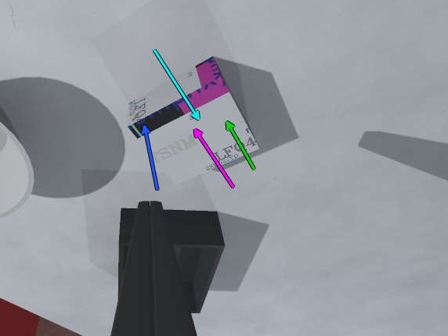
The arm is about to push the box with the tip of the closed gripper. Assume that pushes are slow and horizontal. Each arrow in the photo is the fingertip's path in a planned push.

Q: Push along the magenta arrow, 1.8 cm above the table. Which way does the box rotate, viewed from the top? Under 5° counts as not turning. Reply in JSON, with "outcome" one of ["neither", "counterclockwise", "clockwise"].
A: {"outcome": "neither"}
